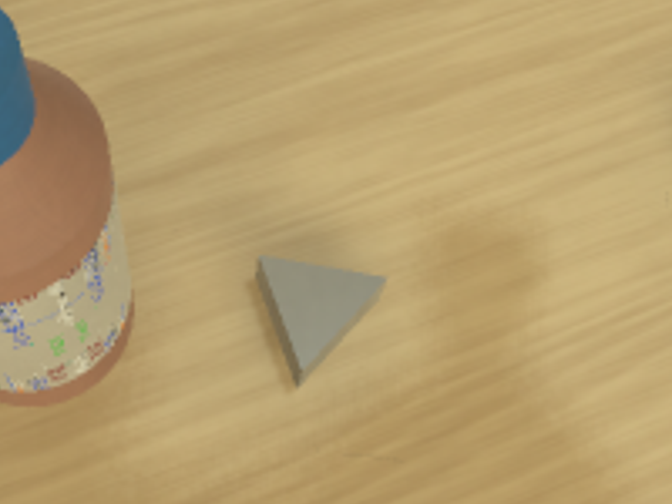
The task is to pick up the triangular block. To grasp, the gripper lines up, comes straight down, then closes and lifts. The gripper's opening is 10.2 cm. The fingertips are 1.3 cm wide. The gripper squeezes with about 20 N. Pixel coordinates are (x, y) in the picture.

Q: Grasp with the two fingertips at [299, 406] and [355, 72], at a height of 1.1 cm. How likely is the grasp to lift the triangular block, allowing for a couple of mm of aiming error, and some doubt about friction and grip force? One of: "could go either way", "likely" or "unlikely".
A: likely
